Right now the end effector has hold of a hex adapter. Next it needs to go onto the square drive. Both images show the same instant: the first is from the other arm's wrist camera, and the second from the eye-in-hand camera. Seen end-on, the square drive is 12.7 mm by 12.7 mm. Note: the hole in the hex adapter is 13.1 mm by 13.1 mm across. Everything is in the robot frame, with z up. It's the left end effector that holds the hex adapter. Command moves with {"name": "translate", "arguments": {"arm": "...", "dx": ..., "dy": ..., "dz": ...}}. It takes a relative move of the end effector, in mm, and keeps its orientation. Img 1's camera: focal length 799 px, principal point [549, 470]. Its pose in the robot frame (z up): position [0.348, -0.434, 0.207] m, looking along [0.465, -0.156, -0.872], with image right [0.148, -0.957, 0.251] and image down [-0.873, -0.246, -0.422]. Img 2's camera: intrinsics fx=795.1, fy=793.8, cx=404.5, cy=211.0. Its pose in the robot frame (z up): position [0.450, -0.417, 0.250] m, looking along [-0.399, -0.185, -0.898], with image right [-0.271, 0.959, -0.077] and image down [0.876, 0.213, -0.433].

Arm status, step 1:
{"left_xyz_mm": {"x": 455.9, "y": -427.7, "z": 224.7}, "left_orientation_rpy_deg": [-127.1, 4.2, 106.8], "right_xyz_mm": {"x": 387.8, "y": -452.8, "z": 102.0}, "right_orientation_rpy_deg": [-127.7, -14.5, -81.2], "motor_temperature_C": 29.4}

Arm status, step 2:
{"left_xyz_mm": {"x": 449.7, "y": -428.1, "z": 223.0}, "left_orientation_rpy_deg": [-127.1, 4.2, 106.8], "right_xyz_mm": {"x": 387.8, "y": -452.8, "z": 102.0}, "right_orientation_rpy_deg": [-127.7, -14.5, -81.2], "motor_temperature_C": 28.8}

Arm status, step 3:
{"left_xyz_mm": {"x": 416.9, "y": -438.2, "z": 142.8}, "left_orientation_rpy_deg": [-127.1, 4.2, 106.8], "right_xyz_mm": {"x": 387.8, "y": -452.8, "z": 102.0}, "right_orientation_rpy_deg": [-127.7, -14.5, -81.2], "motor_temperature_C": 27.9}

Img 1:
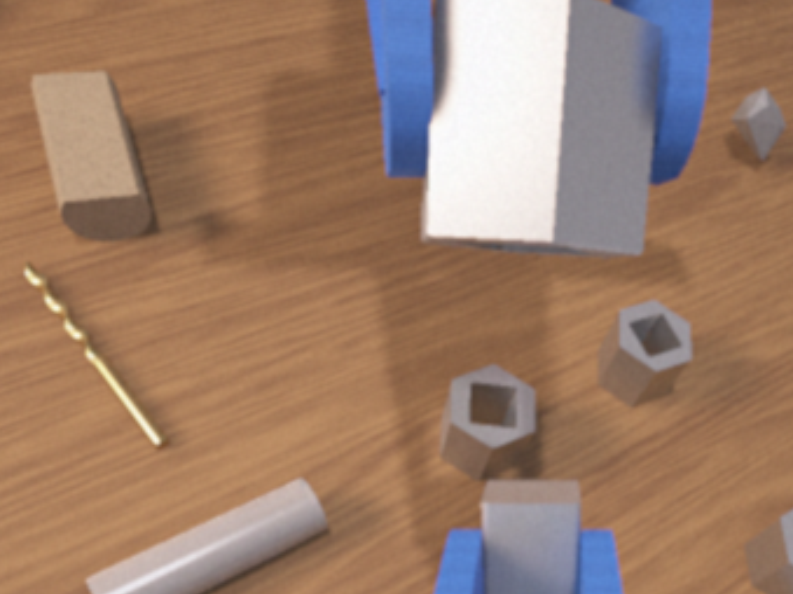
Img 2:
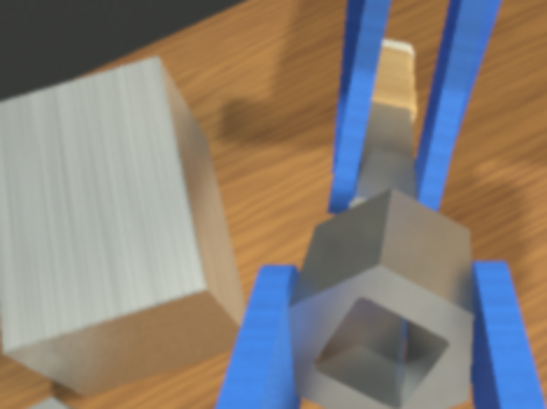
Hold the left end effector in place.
{"name": "translate", "arguments": {"arm": "left", "dx": 0.0, "dy": 0.0, "dz": 0.0}}

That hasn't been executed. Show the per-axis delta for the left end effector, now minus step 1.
{"x": -39.0, "y": -10.5, "z": -81.9}

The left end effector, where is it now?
{"x": 416.9, "y": -438.2, "z": 142.8}

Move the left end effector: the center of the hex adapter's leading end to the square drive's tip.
{"name": "translate", "arguments": {"arm": "left", "dx": -15.8, "dy": -9.7, "dz": -27.0}}
